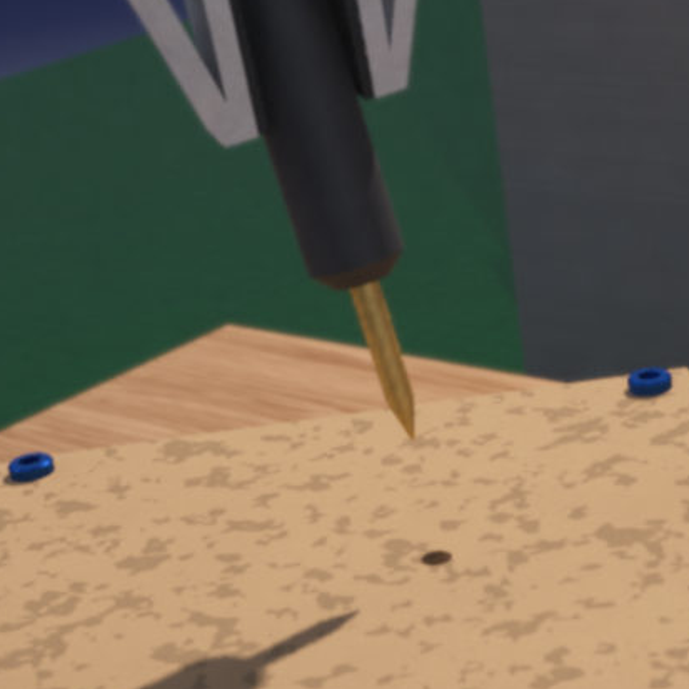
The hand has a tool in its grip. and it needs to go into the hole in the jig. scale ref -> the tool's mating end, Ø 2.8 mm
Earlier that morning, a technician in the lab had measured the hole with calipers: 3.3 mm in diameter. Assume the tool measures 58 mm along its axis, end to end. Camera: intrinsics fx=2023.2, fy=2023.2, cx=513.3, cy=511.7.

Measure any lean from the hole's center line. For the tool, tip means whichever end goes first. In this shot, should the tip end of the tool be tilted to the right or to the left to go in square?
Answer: It should be tilted to the left.
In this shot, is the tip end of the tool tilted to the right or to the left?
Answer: It's tilted to the right.
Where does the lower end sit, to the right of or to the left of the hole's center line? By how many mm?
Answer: 0.6 mm left
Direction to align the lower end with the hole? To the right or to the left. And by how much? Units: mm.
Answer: 0.6 mm right
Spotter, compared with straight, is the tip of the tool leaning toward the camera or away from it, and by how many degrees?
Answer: Toward the camera, 9°
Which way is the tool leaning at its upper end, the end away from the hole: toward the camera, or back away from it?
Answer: Back away from it
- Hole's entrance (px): (436, 558)
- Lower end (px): (413, 438)
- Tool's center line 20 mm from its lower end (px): (351, 244)
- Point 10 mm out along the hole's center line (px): (423, 467)
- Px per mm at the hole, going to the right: 9.9
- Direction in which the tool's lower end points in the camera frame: [0.28, 0.92, 0.27]
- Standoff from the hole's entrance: 13.1 mm
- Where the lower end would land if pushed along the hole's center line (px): (430, 557)
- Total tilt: 13°
